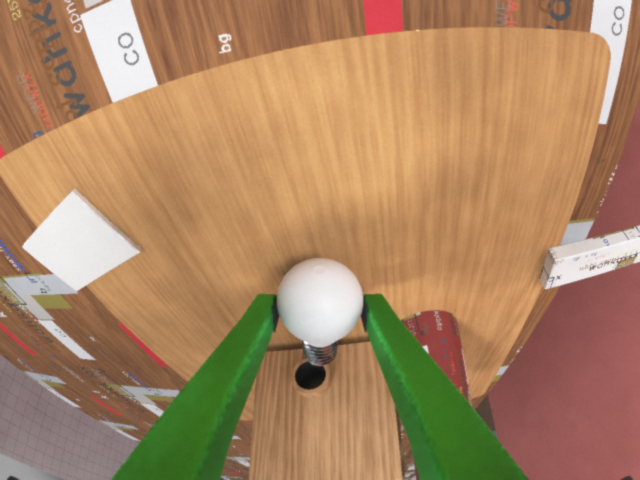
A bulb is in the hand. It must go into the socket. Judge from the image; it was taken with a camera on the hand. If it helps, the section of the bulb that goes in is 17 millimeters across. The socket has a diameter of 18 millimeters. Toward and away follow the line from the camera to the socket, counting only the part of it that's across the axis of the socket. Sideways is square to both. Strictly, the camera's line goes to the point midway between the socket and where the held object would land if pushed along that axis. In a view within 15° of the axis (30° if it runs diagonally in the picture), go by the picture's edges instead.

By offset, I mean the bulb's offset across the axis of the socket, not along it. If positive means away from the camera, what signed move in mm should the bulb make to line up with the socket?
+5 mm

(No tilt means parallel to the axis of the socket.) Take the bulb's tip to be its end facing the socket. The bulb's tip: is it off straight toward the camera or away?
Toward, by 2°.

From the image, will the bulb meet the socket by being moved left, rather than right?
Yes

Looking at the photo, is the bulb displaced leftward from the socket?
No

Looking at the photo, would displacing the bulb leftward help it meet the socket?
Yes

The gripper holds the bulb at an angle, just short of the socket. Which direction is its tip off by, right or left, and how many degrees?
Left, 13 degrees
